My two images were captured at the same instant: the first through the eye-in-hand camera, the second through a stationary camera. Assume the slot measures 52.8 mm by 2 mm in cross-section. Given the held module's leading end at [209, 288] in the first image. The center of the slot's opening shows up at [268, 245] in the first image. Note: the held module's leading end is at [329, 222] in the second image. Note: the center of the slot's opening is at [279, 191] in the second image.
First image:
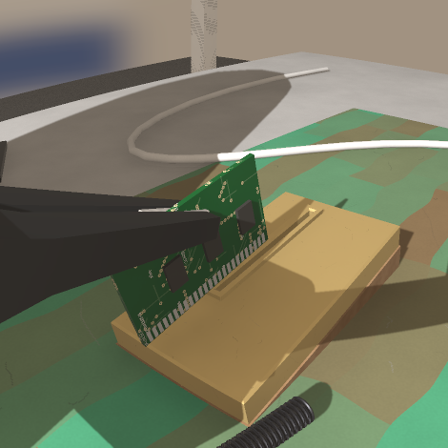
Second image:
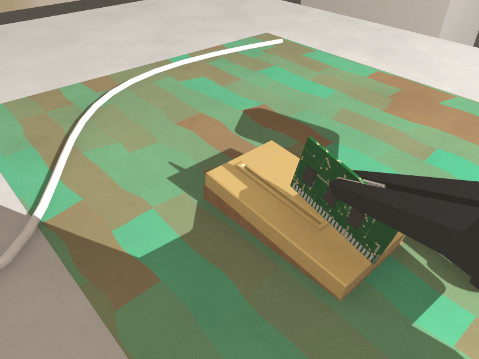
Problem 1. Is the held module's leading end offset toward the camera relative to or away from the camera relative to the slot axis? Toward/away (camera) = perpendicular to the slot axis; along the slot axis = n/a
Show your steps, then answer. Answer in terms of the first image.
The first image: leading end at [209, 288], slot at [268, 245]
The second image: leading end at [329, 222], slot at [279, 191]
Let g be the gap along the axis, d the offset away from the first image's camera, and s the offset to the right in the first image
s ≈ -20.1 mm
In the first image it looks -11.3 mm out along the axis: 0.82 g + 0.57 d + 0.04 s = -11.3
In the second image it looks 25.2 mm across the axis (right is positive): -0.99 d - 0.14 s = 25.2
Solving: g = 2.9 mm, d = -22.6 mm
Answer: toward
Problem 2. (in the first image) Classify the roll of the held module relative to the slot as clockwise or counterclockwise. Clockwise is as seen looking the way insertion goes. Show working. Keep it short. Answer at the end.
Across its leading end, its midline runs from [145, 344] to [265, 240]
Matched to the slot, that would run from [149, 347] to [261, 238]
So it's rolled about 4° clockwise
Answer: clockwise
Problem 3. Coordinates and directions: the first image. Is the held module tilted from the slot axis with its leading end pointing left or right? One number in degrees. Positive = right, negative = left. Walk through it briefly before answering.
Leading end at [209, 288]
30 mm back along its center line: [185, 204]
If it were straight, that would be at [194, 198]
The difference has a component of 8.8 px left
At about 3.84 px/mm, that's 8.8 / 3.84 = 2.3 mm
Its back end leans asin(2.3 / 30) = 4° that way, so its leading end points right
Answer: 4
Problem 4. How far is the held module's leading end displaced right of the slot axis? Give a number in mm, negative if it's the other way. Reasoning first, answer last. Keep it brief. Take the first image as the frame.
Leading end at [209, 288], slot at [268, 245]
Gap along the axis ≈ 3.0 mm
Pushed straight in, it lands at [211, 296]
Its miss has a component of 64.1 px left
Scale that way ≈ 3.19 px/mm
Offset = 64.1 / 3.19 = 20.1 mm
Answer: -20.1
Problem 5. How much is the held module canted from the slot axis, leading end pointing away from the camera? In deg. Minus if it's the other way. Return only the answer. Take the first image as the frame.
5
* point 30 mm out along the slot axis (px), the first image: [262, 163]
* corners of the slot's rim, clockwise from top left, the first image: [215, 286], [308, 209], [313, 210], [220, 289]
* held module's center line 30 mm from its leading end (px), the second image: [353, 176]
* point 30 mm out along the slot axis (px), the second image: [289, 143]
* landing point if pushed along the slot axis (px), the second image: [328, 226]
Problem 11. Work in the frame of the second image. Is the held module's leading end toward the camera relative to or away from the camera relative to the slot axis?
toward
